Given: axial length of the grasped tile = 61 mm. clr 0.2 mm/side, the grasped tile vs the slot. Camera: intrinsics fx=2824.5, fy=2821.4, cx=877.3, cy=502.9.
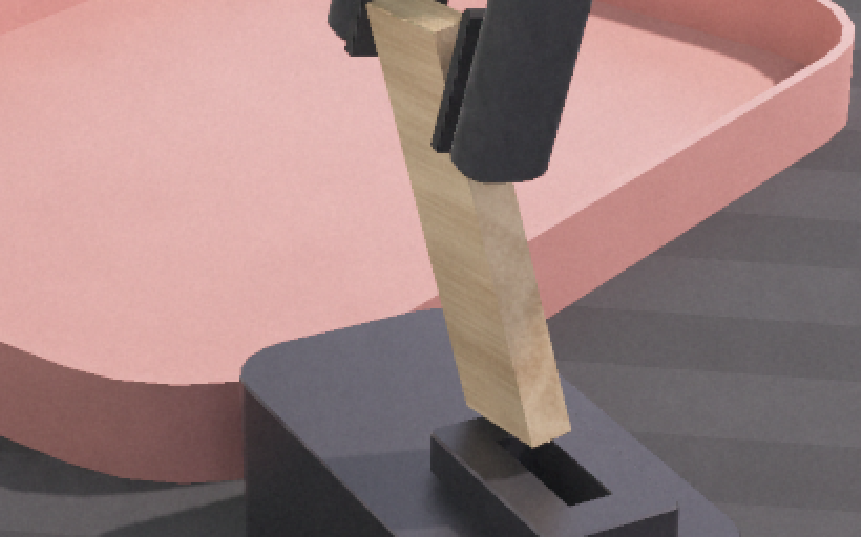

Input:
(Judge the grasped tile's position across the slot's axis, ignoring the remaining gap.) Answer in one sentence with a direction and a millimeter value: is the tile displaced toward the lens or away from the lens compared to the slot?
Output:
It is displaced 7.8 mm away from the lens.
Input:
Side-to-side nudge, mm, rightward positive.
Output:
4.9 mm
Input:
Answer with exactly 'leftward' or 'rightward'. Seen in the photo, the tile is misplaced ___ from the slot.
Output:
leftward
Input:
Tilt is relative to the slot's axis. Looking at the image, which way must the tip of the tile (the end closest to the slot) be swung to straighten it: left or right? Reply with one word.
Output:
left
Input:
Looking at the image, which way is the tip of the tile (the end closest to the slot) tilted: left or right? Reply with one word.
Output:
right
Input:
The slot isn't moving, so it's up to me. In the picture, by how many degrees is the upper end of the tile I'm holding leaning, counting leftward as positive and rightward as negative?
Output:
13°
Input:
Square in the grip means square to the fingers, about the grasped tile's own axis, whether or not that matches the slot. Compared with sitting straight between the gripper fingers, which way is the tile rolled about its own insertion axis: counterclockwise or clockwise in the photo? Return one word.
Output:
counterclockwise
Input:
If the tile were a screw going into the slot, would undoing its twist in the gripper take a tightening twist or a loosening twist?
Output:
It would take a tightening twist of 3 degrees.
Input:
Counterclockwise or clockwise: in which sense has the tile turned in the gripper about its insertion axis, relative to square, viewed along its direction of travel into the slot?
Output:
Counterclockwise
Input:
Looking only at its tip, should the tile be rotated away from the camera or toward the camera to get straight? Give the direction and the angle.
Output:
Away from the camera, 3°
